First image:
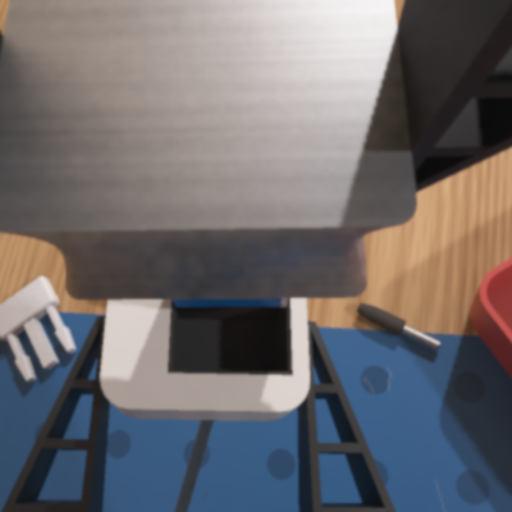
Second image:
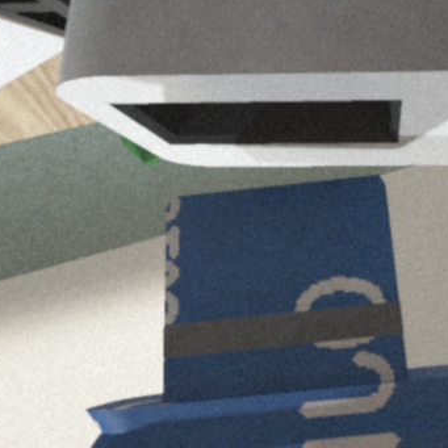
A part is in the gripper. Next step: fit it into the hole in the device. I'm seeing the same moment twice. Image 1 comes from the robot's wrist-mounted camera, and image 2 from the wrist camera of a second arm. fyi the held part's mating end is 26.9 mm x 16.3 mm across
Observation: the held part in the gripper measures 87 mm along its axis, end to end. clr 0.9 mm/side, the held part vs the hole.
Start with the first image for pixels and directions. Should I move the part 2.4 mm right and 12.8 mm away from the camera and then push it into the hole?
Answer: No. That move goes the wrong way. Swing the part's tail end 5 deg right and 4 deg away from the camera, pivoting on its leading end. Shift the part 2.4 mm right and 12.8 mm towards the camera. Then guide it straight in.
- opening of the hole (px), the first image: (230, 333)
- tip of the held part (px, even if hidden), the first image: (232, 275)
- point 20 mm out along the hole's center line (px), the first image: (235, 312)
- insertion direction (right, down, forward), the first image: [-0.05, 0.41, 0.91]
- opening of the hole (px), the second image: (269, 125)
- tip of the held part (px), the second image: (285, 197)
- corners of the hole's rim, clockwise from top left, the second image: (120, 105), (392, 102), (390, 141), (174, 143)
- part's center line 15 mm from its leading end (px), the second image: (292, 317)
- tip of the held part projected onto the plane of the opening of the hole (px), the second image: (287, 148)
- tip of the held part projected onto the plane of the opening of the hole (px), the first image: (230, 283)
